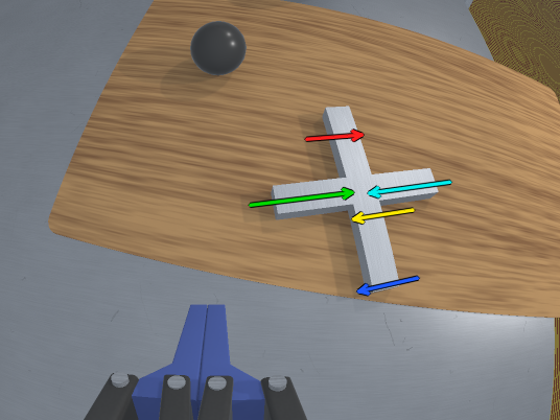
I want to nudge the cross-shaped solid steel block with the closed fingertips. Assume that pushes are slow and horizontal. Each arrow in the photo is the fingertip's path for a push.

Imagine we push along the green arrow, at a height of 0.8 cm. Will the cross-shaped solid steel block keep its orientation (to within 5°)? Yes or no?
Yes
